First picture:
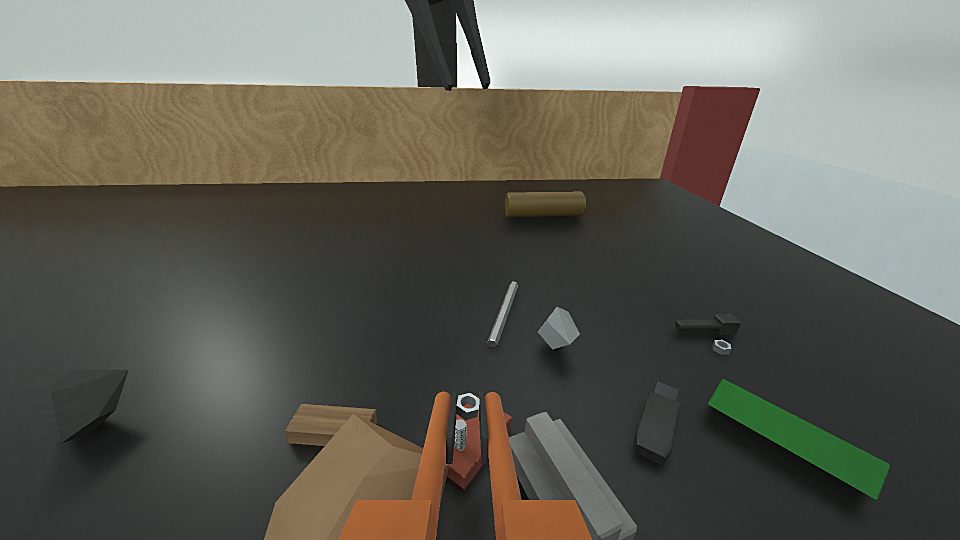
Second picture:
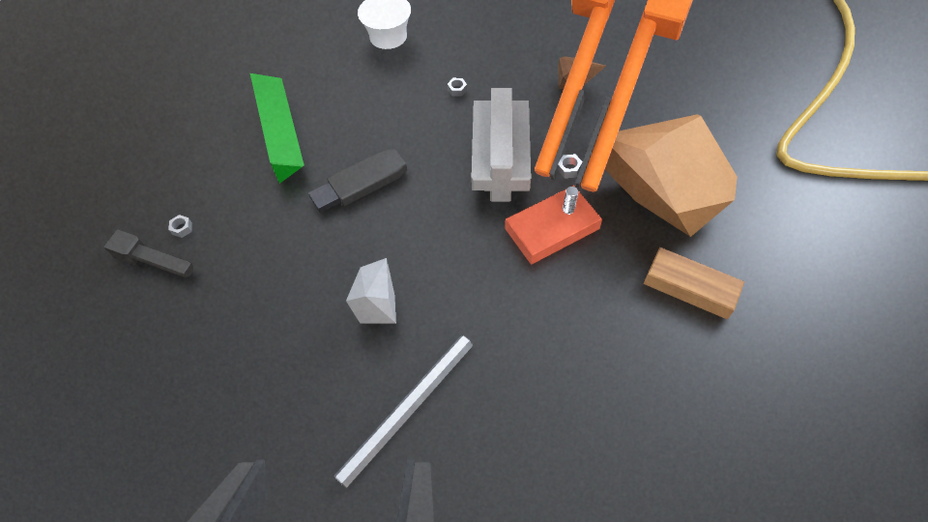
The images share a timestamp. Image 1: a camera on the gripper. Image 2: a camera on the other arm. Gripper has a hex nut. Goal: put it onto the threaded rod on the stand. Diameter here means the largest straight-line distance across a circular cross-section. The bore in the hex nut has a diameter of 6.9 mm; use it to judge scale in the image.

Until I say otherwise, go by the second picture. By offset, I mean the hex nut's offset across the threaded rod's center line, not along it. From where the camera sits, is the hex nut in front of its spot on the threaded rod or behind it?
behind
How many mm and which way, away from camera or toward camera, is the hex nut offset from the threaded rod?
2.7 mm away from the camera.
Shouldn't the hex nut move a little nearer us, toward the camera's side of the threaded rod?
Yes
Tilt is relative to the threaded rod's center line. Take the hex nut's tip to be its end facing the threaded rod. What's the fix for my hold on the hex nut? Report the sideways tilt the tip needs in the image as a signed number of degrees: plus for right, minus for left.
-6°
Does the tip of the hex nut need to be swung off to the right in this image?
No.
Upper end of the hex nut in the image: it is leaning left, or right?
left
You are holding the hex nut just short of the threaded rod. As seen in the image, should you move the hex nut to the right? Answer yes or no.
Yes
